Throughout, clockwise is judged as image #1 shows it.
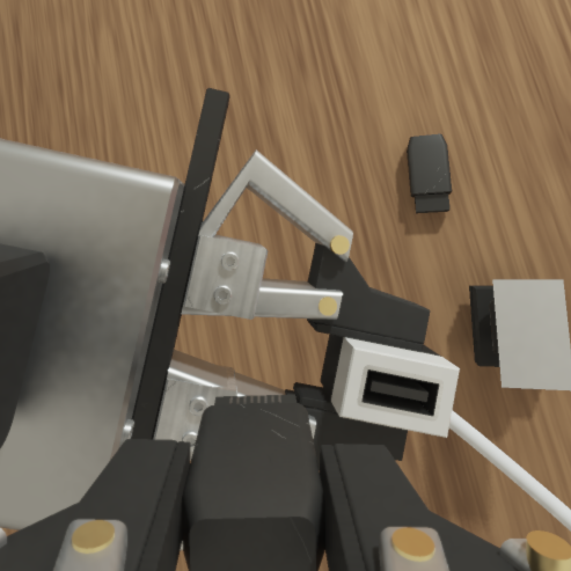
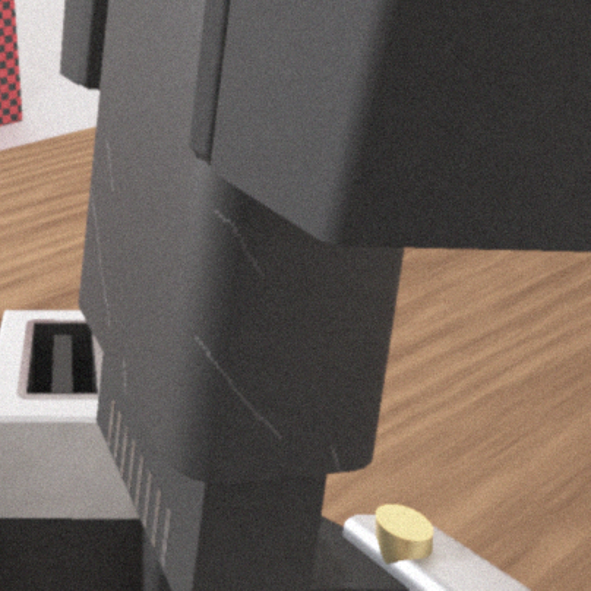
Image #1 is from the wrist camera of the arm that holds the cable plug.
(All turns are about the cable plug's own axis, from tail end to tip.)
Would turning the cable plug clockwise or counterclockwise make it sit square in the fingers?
Clockwise
